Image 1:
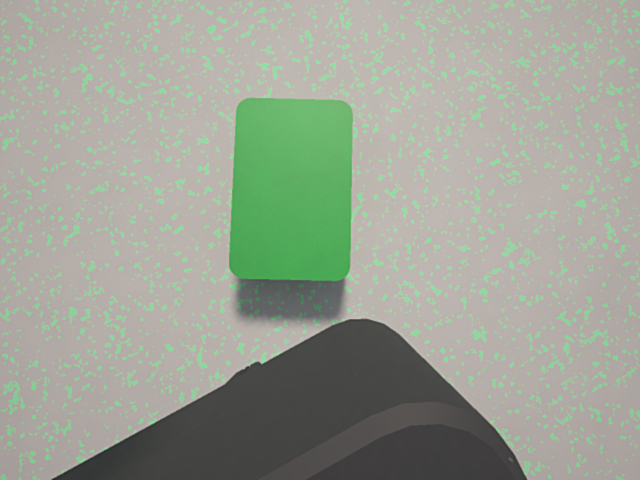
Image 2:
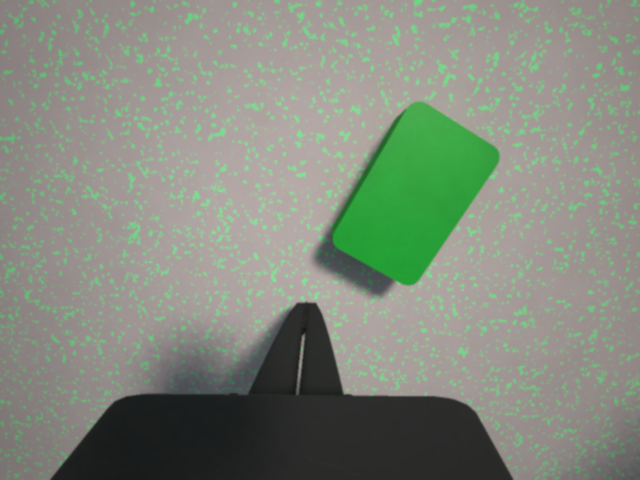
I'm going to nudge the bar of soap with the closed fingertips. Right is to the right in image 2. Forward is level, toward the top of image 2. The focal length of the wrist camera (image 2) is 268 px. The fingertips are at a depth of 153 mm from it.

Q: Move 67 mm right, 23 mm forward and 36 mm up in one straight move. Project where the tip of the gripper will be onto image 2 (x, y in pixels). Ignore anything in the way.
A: [461, 292]

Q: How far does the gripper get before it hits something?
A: All the way
